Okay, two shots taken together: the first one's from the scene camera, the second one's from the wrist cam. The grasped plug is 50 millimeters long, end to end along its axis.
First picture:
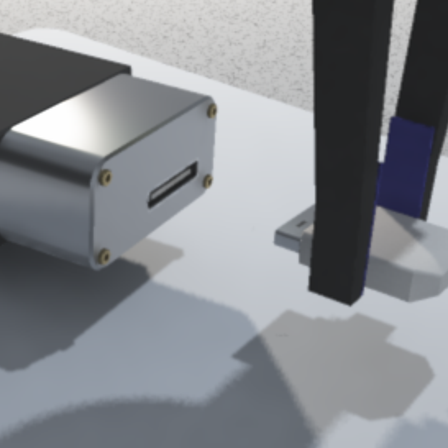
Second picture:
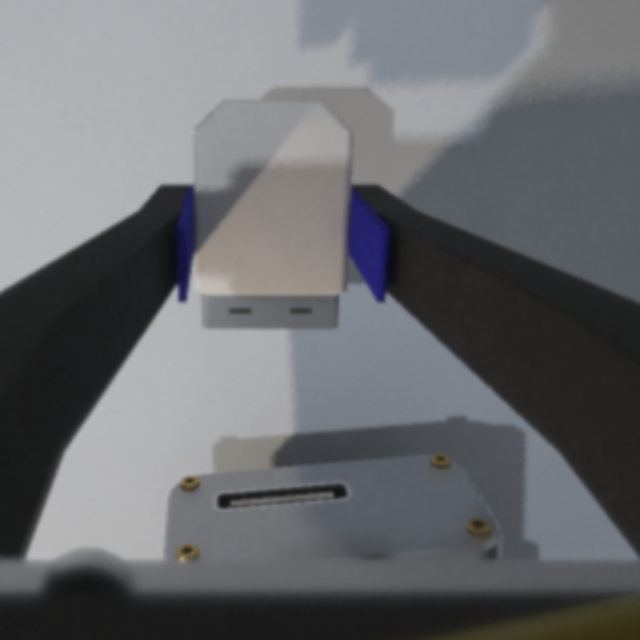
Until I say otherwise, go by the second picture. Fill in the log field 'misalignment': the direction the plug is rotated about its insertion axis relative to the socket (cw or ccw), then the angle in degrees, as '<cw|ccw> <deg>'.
cw 2

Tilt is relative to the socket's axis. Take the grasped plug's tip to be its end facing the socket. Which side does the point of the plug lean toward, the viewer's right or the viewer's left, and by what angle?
The viewer's left, 5°

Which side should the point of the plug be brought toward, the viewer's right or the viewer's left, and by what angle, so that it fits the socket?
The viewer's right, 5°

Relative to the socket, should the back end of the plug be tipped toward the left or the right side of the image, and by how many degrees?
Toward the left side, 5 degrees
